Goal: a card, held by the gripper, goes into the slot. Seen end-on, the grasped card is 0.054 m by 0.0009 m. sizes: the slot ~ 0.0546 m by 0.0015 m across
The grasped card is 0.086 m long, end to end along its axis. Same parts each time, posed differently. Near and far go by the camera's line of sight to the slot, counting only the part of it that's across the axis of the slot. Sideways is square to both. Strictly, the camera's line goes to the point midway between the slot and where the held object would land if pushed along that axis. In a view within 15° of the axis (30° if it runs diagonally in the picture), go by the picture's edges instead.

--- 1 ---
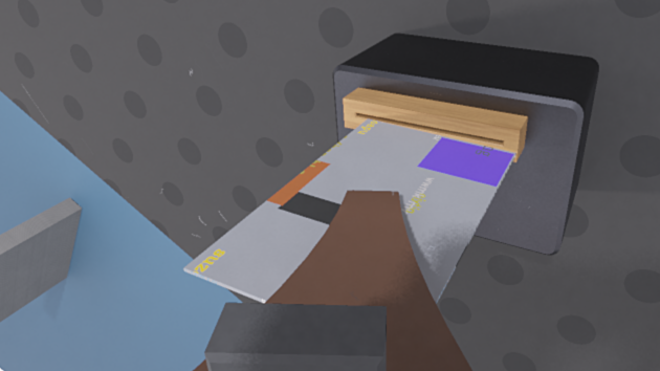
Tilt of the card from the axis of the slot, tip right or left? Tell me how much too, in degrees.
0°
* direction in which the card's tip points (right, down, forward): [0.40, -0.42, 0.81]

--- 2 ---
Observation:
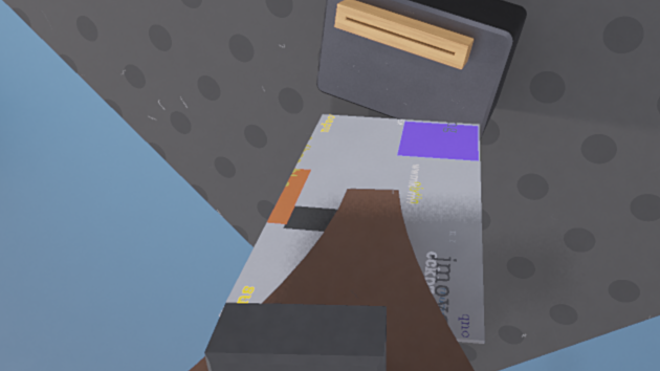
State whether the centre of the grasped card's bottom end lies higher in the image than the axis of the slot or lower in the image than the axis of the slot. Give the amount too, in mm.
lower, 7.1 mm
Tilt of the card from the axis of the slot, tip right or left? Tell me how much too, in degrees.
left, 13°
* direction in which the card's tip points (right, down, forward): [0.10, -0.53, 0.84]

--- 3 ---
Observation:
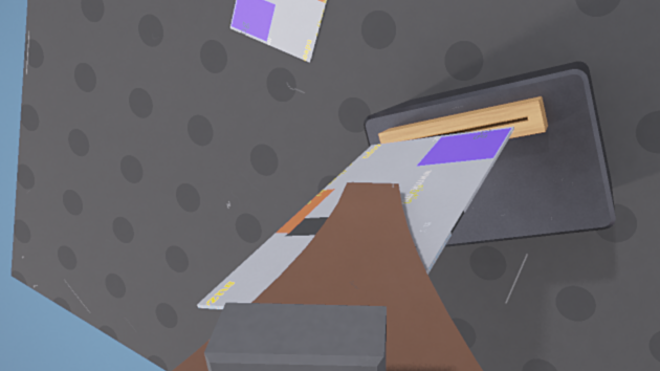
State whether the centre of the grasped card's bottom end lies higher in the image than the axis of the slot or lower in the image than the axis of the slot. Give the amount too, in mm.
higher, 2.8 mm
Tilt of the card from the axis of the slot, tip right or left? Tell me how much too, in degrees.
right, 5°
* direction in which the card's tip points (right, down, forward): [0.40, -0.42, 0.81]

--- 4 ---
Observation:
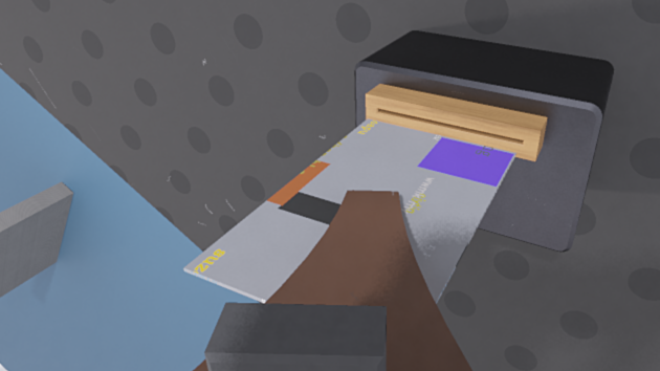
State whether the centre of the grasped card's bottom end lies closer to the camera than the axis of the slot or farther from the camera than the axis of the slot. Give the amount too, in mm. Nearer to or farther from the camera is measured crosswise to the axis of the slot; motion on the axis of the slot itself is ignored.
0.0 mm
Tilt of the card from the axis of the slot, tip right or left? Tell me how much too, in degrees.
0°
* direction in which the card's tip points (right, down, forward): [0.40, -0.42, 0.81]

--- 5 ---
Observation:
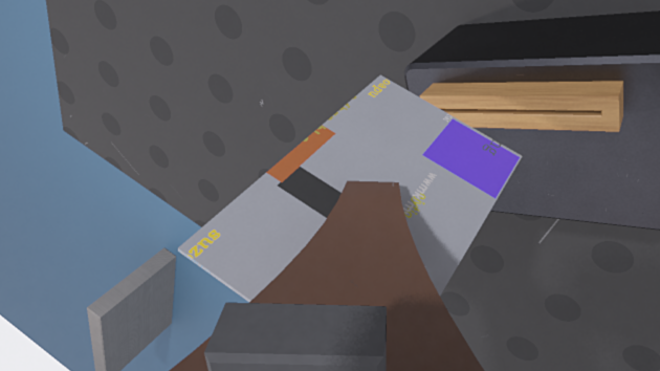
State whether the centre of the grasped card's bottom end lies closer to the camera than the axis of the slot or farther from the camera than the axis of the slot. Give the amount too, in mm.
farther, 10.8 mm
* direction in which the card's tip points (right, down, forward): [0.48, -0.54, 0.69]

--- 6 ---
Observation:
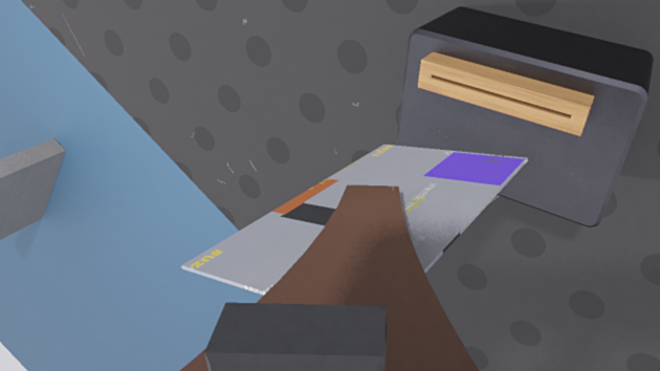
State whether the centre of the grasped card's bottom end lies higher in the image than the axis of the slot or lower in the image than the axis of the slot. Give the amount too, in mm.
lower, 10.9 mm
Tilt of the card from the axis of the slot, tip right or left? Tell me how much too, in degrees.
right, 5°
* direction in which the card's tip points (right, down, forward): [0.50, -0.33, 0.80]

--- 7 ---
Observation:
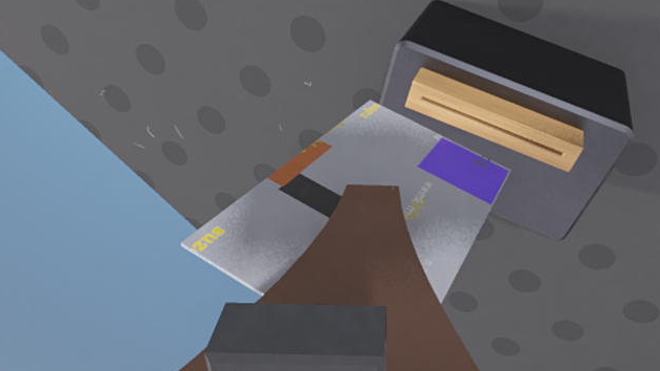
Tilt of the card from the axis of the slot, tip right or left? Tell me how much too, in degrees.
right, 9°
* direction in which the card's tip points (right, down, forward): [0.40, -0.42, 0.81]

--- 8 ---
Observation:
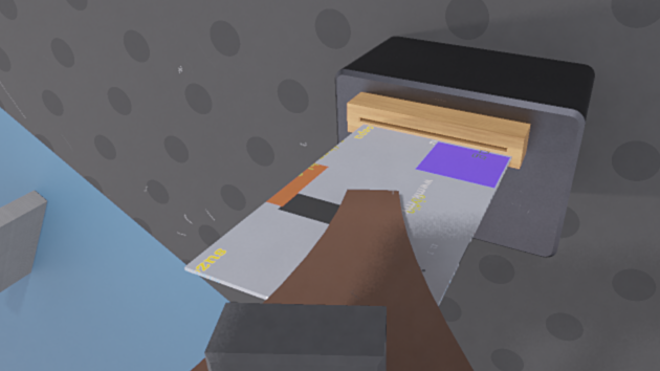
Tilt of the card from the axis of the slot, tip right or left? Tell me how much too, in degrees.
right, 2°
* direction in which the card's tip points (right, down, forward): [0.37, -0.40, 0.84]
